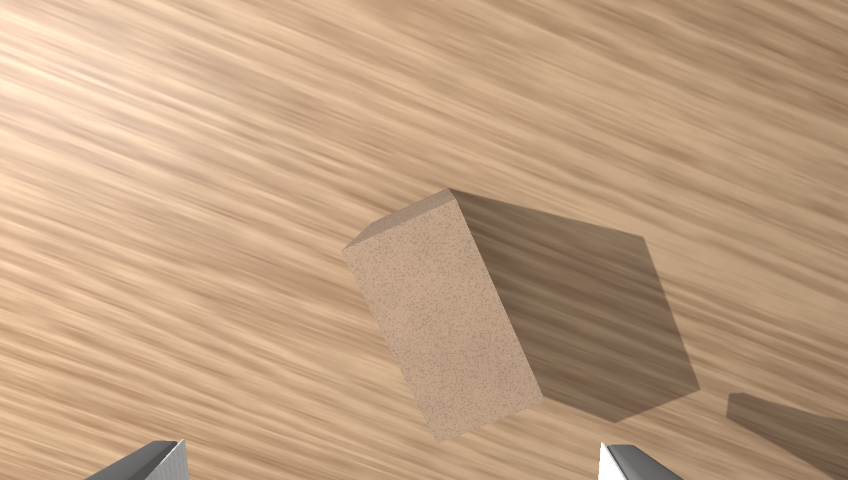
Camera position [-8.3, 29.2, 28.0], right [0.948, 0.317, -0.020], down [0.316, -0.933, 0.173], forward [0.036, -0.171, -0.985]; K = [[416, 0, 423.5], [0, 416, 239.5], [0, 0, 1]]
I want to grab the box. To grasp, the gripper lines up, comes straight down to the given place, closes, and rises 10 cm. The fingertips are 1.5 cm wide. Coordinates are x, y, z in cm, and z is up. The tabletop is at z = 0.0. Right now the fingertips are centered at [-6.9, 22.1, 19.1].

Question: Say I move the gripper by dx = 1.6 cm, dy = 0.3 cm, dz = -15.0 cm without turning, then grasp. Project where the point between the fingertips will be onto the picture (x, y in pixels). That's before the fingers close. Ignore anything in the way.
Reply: [443, 292]

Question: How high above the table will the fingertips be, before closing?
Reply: 4.1 cm

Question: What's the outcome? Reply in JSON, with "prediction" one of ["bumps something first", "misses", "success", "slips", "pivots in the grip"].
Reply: {"prediction": "success"}

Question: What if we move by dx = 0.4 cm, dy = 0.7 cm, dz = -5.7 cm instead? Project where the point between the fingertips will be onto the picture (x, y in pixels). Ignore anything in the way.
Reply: [421, 345]
